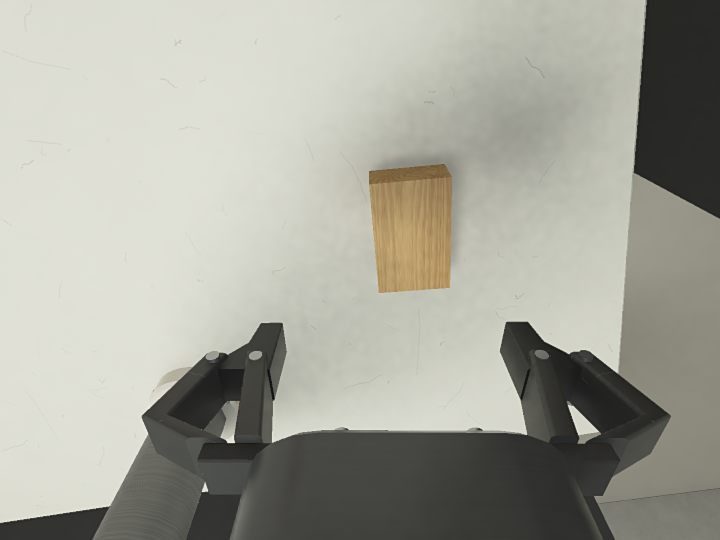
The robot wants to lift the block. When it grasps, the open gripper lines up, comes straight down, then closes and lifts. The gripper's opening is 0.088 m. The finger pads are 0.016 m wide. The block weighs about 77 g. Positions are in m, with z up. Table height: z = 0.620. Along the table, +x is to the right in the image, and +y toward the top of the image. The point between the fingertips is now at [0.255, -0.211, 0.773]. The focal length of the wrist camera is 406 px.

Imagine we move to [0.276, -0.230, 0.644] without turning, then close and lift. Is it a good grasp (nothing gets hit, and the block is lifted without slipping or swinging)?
Yes

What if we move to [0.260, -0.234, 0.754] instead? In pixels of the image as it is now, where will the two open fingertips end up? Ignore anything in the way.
[307, 349] and [494, 349]

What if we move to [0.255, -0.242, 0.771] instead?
[292, 388] and [488, 388]
